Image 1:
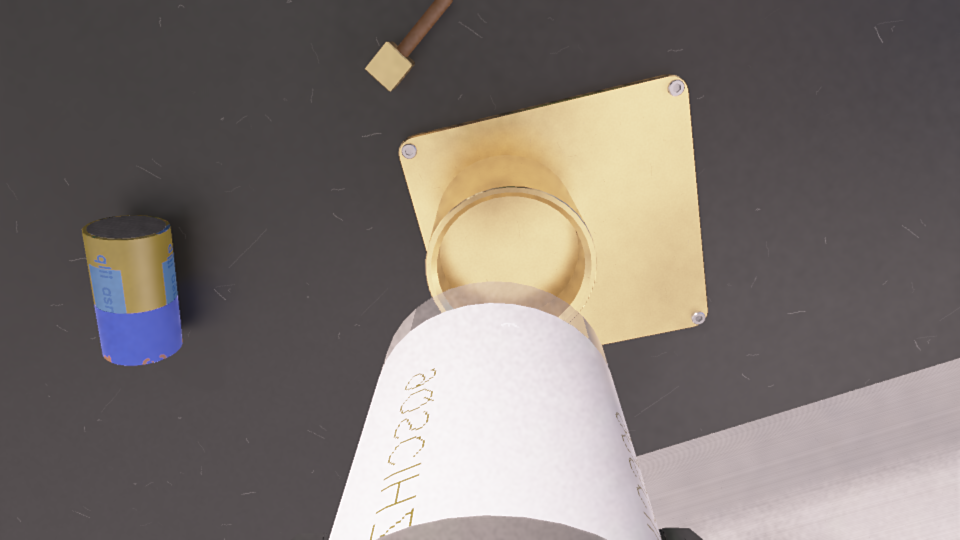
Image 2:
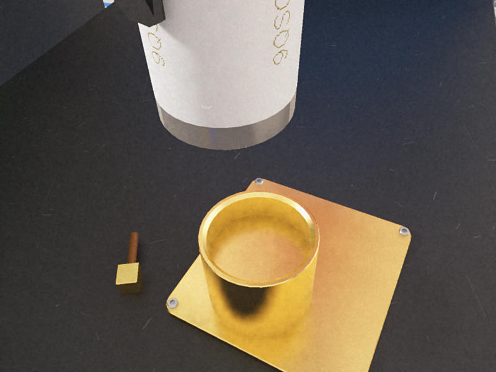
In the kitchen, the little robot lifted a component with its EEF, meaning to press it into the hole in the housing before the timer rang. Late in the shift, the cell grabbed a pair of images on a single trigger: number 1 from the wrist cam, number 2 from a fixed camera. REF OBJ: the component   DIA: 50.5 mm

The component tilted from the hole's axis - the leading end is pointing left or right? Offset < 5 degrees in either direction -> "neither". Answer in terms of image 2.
neither

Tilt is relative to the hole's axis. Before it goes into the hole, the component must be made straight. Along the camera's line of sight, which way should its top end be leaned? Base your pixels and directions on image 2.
Away from the camera

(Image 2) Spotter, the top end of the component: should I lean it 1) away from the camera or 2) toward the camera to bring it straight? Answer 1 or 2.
1
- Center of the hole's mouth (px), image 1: (511, 270)
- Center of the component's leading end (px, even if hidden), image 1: (495, 374)
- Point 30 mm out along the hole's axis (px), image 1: (515, 307)
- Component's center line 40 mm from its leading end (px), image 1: (495, 518)
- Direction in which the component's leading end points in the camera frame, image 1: [0.03, -0.43, 0.90]
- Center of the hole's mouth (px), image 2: (258, 233)
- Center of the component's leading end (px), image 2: (227, 107)
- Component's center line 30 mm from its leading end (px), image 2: (221, 31)
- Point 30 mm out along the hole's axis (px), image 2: (256, 193)
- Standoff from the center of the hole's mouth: 79 mm
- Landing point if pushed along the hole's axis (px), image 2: (238, 235)
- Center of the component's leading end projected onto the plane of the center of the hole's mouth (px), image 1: (491, 252)
